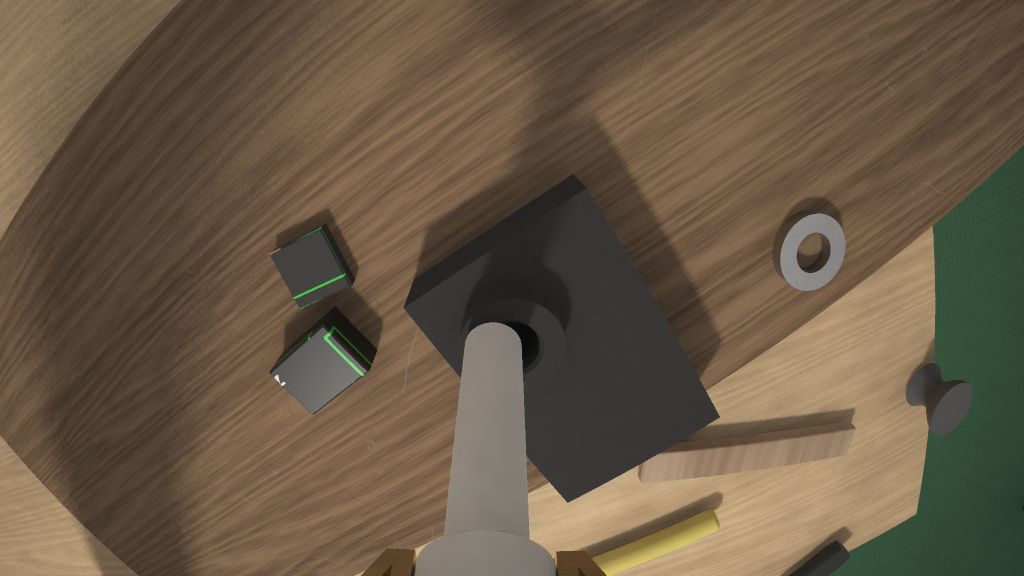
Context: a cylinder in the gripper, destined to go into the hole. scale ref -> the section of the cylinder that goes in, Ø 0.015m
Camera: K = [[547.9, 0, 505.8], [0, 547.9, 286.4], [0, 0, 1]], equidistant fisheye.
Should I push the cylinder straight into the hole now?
No. Tilt the cylinder's back end 2° to the right and 6° toward the viewer, pivoting on its tip. Shift the cylinder 5.1 mm to the right and 2.8 mm away from the viewer. Then push it straight in.
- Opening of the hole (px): [512, 348]
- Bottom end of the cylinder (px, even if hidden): [493, 344]
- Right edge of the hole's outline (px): [540, 346]
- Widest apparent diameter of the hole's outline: 56 px
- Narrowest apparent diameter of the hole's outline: 49 px
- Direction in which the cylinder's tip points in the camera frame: [0.00, -0.46, 0.89]
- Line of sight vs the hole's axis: 27°
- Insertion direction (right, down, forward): [-0.03, -0.36, 0.93]
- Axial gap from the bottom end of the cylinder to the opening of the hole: 2.6 mm
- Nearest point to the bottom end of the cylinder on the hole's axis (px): [513, 353]
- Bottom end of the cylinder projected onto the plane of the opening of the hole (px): [493, 340]
